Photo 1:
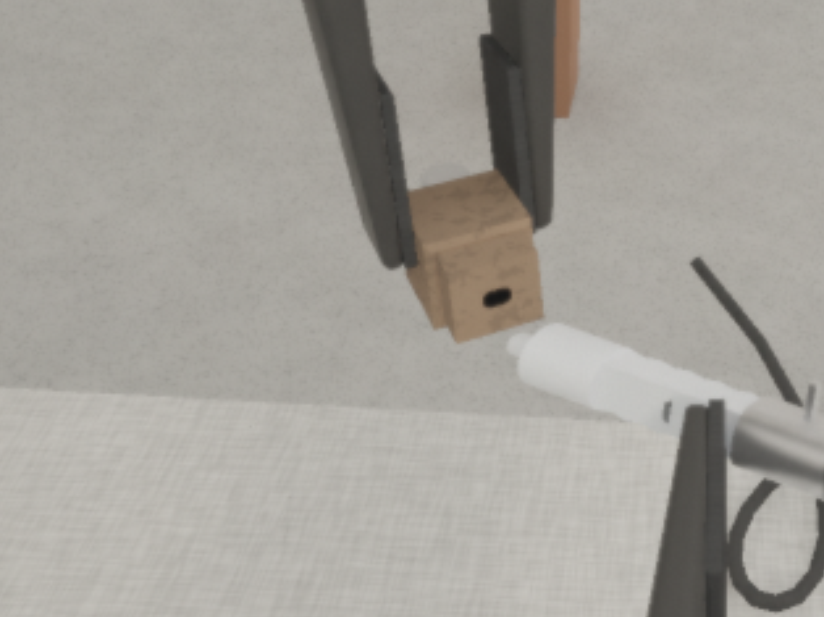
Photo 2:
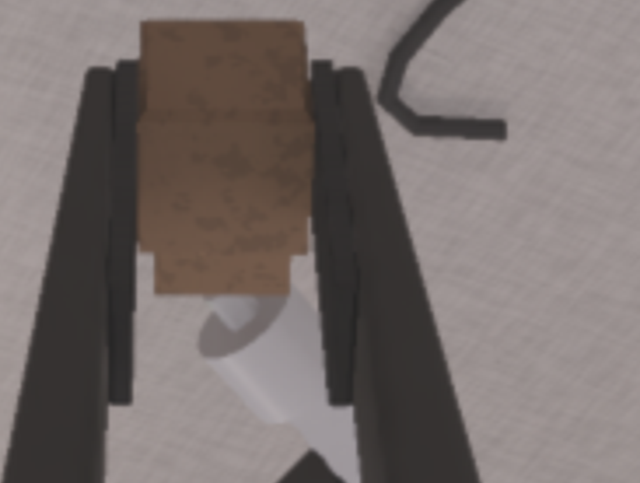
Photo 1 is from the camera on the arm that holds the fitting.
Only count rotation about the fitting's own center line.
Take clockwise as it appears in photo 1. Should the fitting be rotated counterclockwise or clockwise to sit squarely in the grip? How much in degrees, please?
counterclockwise, 21 deg
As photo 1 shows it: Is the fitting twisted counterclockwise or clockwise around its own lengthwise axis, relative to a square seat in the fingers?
clockwise
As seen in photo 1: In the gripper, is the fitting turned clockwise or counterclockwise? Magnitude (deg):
clockwise, 21 deg
